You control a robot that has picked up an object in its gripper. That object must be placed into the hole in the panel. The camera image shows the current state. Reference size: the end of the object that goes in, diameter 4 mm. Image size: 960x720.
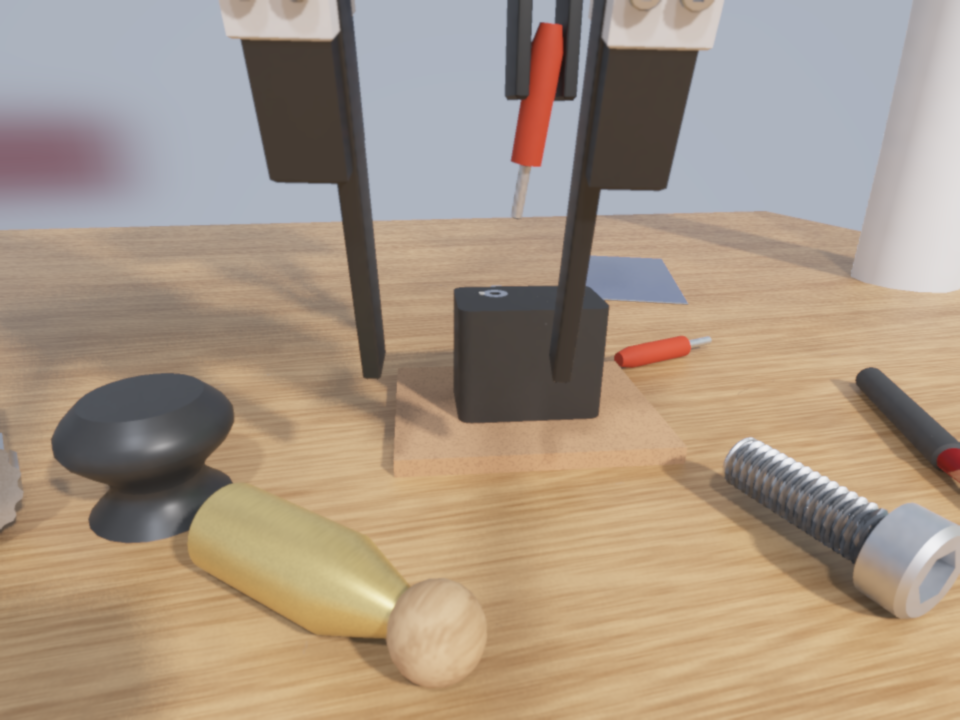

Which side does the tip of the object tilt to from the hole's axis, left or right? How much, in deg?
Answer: 8 degrees left

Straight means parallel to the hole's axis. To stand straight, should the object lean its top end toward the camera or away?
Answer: away

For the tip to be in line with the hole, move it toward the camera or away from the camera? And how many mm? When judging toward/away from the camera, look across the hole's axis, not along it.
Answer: 3.7 mm away

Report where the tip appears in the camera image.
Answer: (516, 218)

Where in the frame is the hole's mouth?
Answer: (495, 293)

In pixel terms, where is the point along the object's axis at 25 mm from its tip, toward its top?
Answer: (529, 140)

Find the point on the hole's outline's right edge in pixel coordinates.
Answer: (501, 293)

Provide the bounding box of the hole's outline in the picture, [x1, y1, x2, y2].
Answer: [489, 291, 501, 295]

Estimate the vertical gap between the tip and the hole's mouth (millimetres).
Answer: 27.5

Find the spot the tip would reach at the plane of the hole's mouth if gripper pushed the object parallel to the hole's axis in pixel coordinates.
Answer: (513, 296)
